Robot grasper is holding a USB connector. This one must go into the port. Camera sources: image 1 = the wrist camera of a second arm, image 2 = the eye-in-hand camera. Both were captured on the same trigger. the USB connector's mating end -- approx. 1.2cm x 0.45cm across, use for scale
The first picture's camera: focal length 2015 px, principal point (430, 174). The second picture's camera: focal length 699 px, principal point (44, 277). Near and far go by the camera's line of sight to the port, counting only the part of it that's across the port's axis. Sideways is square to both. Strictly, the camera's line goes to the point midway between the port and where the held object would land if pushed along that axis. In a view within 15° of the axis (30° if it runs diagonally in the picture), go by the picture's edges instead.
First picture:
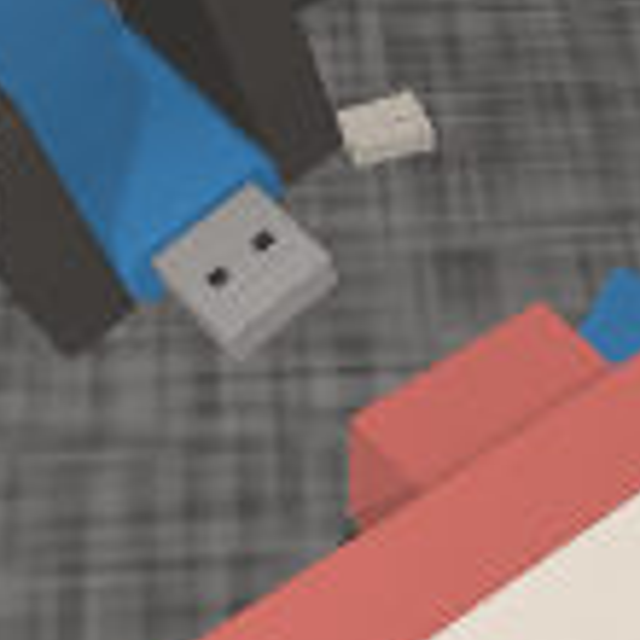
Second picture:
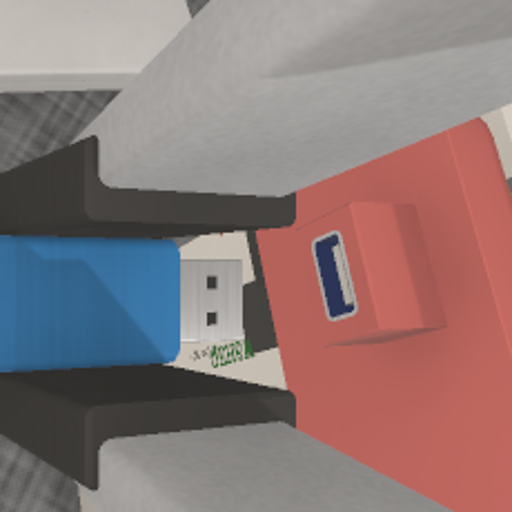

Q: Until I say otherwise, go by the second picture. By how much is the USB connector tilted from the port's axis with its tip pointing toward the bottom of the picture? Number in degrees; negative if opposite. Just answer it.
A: 0
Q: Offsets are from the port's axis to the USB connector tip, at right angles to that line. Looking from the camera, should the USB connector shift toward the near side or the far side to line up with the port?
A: Near side
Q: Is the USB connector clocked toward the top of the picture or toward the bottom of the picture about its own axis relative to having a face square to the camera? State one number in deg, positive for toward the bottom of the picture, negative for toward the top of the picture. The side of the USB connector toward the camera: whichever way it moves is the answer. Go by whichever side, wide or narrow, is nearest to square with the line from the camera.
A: 2
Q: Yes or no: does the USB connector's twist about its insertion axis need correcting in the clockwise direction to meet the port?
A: No
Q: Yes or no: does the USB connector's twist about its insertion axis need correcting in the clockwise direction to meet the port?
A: No
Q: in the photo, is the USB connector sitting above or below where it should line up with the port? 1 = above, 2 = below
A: 2
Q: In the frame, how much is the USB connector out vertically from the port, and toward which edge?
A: 3.6 mm, toward the bottom edge
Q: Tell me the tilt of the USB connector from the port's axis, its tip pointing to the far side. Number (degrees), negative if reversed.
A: 0
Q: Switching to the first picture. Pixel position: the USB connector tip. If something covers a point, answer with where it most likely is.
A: (284, 309)
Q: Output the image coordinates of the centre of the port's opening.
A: (442, 404)
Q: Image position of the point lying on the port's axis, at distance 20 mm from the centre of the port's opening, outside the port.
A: (300, 265)
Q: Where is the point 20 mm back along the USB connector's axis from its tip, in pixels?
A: (158, 183)
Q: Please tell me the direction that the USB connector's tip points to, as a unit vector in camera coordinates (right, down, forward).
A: [0.64, 0.57, -0.52]
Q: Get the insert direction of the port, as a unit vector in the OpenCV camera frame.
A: [0.64, 0.57, -0.52]
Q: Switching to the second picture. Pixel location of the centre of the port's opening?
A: (333, 275)
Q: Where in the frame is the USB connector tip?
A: (234, 299)
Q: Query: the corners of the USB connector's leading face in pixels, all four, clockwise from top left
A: (225, 260), (244, 259), (244, 340), (225, 337)
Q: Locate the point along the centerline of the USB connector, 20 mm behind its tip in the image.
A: (118, 301)
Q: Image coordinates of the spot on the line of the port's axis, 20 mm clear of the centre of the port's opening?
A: (231, 275)
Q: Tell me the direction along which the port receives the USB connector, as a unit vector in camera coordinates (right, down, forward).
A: [0.92, 0.00, 0.39]
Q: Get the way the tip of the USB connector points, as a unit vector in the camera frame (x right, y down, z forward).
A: [0.92, 0.00, 0.39]
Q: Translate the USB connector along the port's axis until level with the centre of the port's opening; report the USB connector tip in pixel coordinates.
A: (326, 298)
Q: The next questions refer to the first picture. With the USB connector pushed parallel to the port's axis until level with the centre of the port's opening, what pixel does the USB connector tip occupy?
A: (413, 439)
